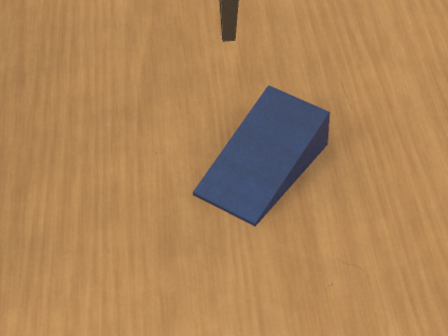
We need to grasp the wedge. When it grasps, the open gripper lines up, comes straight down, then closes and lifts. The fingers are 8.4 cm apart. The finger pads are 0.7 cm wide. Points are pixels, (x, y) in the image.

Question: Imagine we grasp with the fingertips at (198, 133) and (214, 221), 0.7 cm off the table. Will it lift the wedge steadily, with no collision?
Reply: No.
